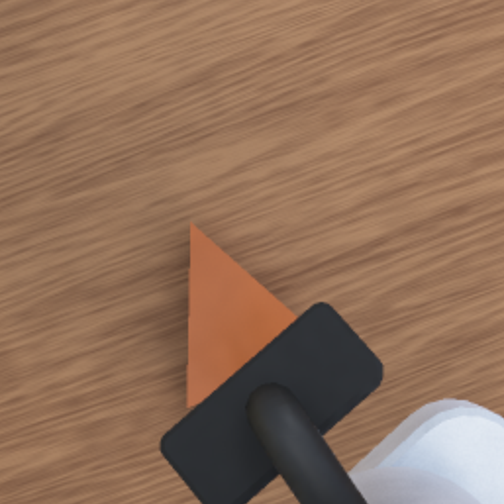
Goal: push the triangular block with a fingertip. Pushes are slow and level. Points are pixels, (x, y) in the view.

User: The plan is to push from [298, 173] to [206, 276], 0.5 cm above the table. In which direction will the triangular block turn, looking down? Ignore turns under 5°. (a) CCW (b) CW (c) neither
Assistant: a
